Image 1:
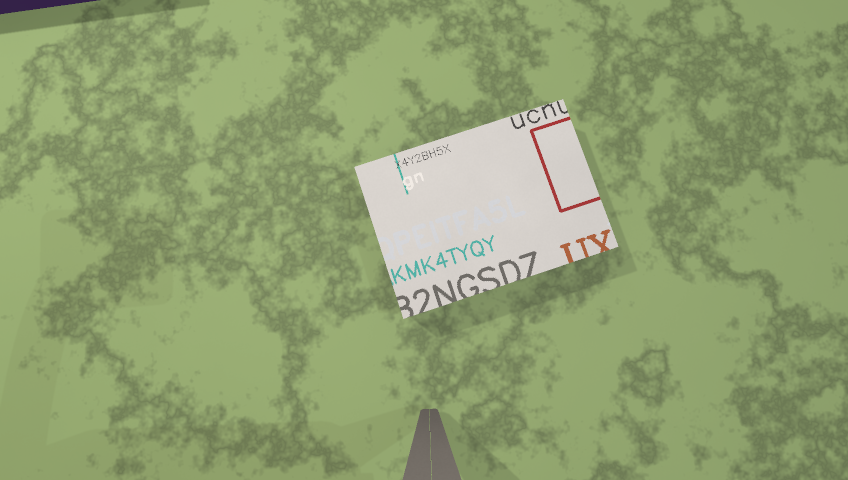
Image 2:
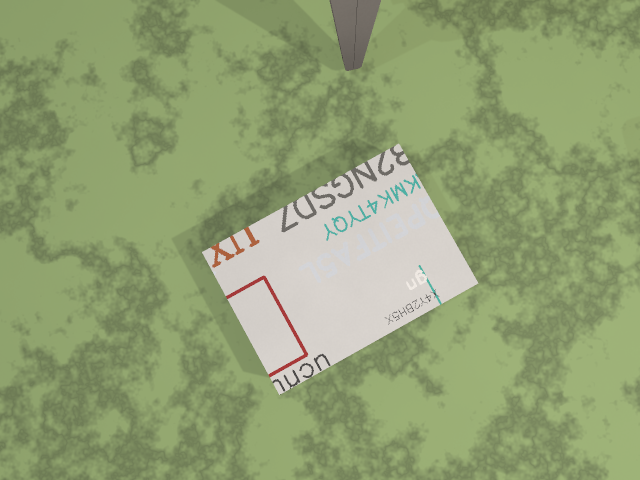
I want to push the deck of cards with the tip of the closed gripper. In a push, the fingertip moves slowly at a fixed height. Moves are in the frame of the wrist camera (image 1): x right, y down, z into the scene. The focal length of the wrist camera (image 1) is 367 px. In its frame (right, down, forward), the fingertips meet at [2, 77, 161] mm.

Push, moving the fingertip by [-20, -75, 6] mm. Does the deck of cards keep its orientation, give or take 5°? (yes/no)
no
